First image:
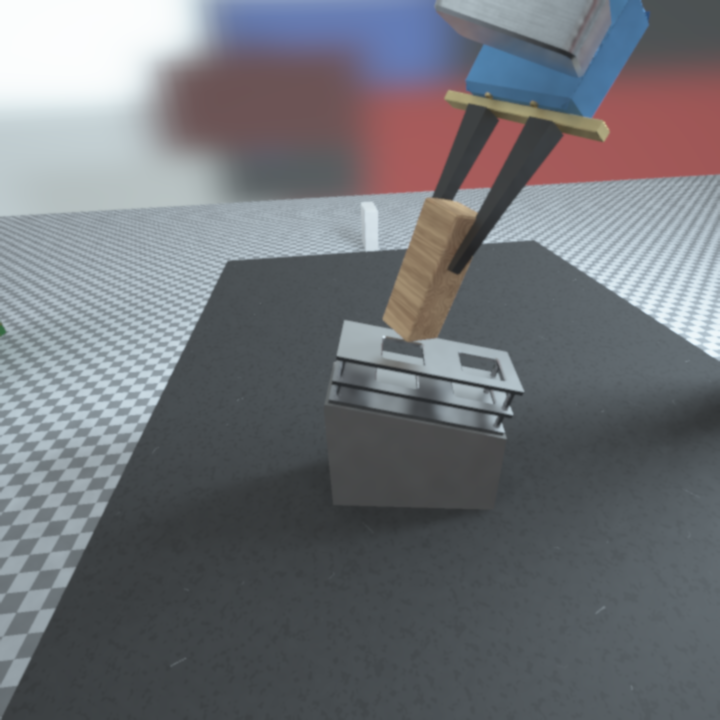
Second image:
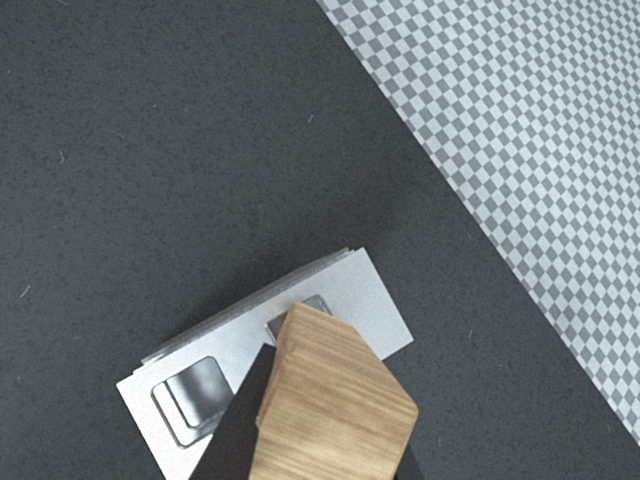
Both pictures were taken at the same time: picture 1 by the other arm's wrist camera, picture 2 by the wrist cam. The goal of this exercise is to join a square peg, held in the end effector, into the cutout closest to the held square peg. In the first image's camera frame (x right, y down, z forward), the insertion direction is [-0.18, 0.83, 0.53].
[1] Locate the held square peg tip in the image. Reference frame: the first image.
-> (409, 329)
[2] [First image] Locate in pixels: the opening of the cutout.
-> (403, 350)
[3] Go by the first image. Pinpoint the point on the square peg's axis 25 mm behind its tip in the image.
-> (421, 299)
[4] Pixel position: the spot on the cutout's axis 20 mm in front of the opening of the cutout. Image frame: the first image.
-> (410, 327)
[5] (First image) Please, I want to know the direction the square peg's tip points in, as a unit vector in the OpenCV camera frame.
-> [-0.28, 0.80, 0.53]
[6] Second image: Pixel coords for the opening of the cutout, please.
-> (307, 337)
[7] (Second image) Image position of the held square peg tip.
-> (311, 344)
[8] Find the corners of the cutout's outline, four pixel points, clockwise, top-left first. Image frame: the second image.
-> (263, 325), (319, 294), (348, 348), (294, 381)
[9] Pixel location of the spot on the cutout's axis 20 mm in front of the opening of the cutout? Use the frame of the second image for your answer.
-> (311, 345)
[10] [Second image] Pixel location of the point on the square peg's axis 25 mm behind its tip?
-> (313, 360)
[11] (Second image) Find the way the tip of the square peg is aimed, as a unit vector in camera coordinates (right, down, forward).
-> [-0.06, 0.05, 1.00]
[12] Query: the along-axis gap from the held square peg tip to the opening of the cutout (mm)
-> 18.1
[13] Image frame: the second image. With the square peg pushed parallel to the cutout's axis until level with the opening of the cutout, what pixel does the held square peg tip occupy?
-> (307, 337)
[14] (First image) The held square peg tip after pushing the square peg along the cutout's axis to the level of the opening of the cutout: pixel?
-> (403, 350)
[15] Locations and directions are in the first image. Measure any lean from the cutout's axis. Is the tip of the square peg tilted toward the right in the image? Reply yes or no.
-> no
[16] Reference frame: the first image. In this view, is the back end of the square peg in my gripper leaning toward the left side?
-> No
